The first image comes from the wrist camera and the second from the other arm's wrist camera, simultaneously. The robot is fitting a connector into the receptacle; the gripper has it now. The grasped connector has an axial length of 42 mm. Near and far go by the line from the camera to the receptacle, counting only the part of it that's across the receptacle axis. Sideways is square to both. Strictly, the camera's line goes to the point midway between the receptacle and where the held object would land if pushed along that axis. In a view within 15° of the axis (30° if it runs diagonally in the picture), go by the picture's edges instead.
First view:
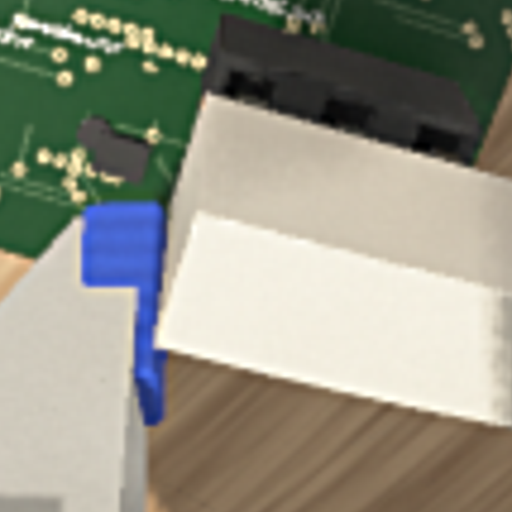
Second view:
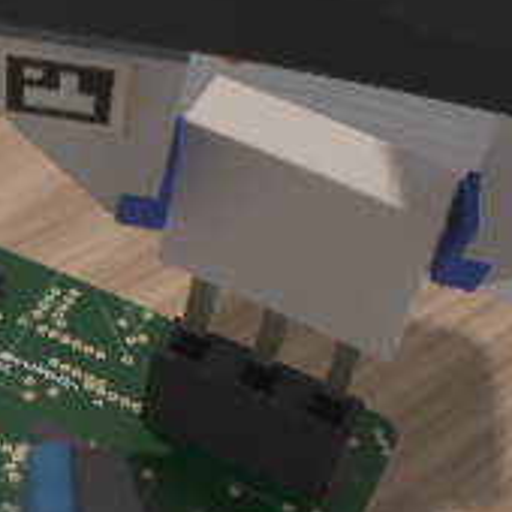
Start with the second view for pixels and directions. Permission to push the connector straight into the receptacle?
Yes. It's lined up and straight, so guide it straight in.

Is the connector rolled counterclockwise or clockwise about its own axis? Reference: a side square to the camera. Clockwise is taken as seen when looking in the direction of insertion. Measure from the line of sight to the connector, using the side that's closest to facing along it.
Clockwise

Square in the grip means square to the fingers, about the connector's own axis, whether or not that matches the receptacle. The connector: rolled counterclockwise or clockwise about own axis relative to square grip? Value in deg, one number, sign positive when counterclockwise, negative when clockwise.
-19

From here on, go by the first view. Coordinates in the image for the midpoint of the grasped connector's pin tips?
[345, 139]

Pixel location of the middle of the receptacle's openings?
[342, 126]

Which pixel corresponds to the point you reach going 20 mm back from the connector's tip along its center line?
[364, 216]

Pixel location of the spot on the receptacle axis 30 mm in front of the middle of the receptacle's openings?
[371, 245]

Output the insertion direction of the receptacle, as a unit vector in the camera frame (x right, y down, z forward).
[-0.03, -0.34, 0.94]

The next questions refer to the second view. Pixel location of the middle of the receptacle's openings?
[260, 374]

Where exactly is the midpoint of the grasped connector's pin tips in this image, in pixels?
[265, 357]

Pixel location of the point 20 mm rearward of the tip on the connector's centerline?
[292, 263]

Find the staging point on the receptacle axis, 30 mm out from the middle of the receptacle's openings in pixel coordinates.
[301, 232]

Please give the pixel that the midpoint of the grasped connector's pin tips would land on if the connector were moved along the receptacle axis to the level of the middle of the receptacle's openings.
[260, 374]

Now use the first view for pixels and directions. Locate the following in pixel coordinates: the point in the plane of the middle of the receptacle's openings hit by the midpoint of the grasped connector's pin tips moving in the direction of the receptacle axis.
[342, 126]
